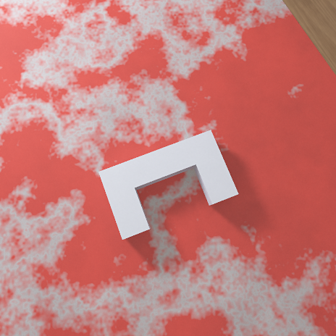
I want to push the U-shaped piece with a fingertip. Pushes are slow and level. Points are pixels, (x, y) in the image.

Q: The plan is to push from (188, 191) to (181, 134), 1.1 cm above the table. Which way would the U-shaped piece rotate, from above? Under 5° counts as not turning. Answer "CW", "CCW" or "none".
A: CCW
